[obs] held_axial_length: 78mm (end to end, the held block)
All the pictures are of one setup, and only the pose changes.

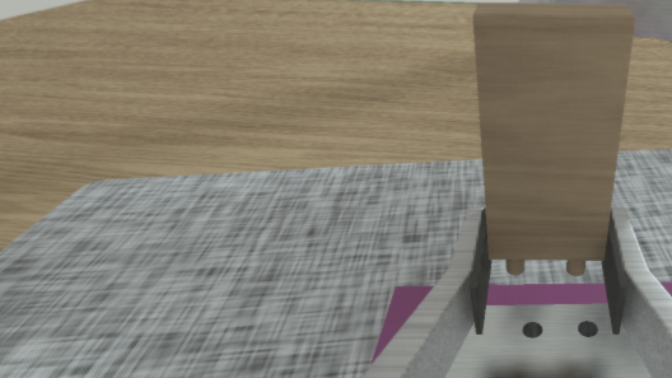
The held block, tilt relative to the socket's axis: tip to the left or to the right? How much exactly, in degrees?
0 degrees

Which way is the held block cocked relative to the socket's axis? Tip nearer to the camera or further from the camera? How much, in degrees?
0 degrees
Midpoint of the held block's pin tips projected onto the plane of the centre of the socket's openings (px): (544, 322)

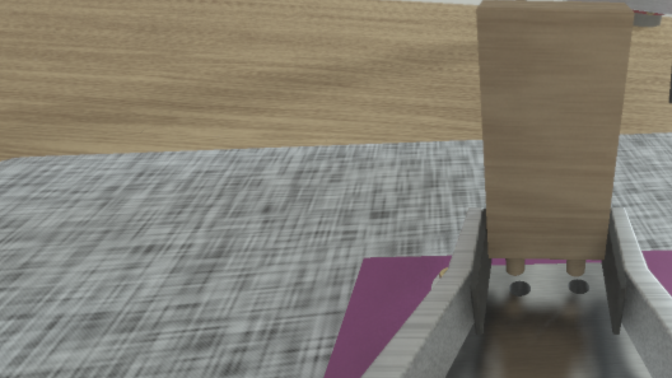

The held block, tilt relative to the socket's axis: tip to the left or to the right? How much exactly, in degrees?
Right, 2 degrees

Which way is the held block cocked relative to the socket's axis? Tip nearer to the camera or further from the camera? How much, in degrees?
Nearer, 1 degree
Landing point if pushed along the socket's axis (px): (544, 283)

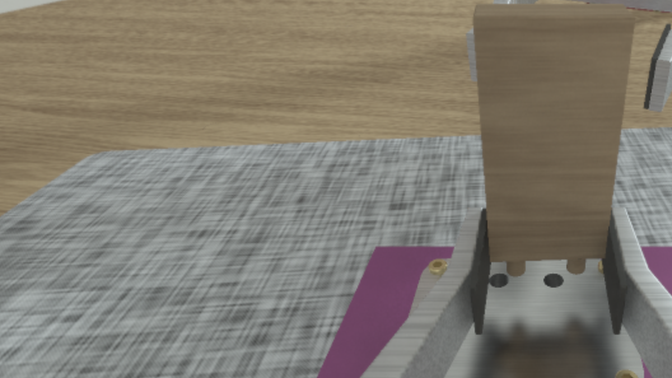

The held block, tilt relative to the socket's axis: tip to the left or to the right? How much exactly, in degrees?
Left, 1 degree

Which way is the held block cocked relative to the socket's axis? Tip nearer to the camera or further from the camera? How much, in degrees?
0 degrees
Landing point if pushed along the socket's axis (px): (545, 297)

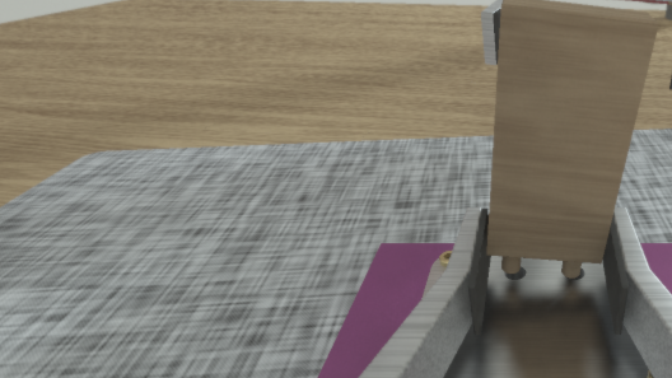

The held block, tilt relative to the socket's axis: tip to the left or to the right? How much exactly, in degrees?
Left, 6 degrees

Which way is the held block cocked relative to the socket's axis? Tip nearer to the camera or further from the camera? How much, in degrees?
0 degrees
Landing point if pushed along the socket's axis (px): (540, 277)

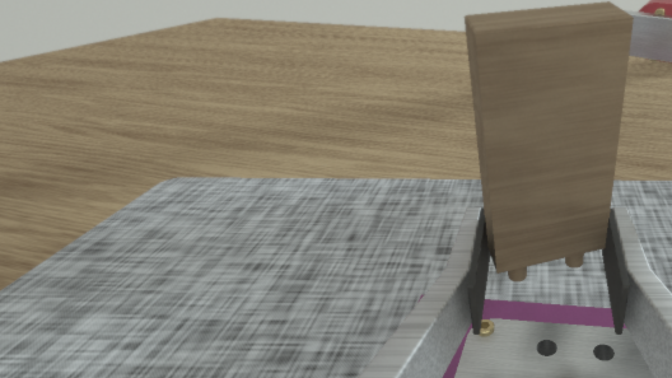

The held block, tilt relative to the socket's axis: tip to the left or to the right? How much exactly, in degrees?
0 degrees

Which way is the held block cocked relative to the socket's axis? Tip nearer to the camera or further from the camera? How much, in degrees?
Further, 7 degrees
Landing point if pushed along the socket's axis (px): (545, 329)

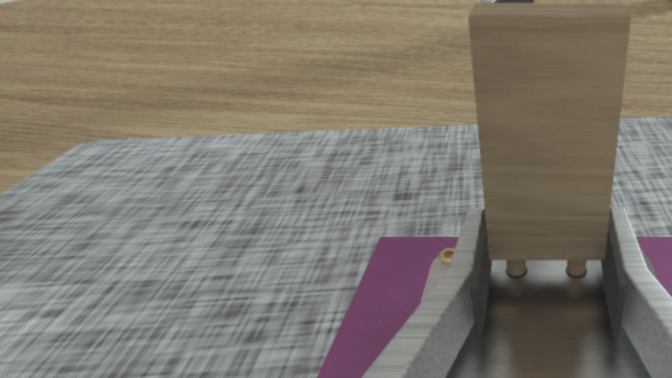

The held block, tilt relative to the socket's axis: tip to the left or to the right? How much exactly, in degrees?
0 degrees

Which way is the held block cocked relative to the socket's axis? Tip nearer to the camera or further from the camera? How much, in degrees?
0 degrees
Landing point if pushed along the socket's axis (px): (546, 270)

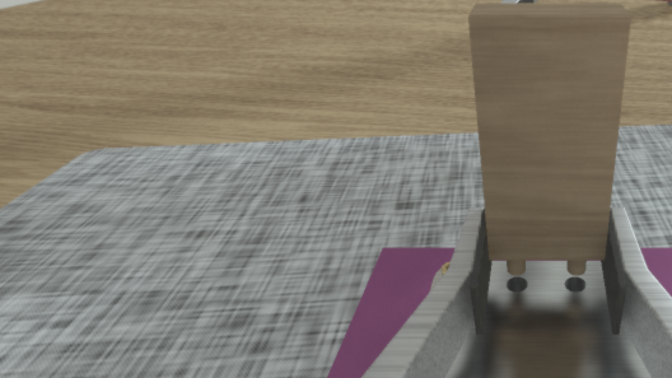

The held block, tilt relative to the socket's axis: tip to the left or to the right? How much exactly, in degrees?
0 degrees

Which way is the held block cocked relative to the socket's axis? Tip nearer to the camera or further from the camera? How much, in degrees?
0 degrees
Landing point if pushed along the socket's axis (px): (546, 284)
